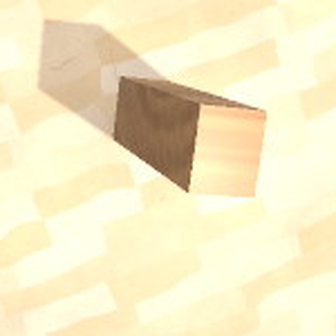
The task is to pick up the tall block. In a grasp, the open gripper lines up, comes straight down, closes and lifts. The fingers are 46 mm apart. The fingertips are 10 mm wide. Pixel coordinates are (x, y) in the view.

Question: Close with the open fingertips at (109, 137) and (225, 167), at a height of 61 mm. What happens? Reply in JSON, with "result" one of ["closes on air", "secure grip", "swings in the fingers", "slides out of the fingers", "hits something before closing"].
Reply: {"result": "secure grip"}
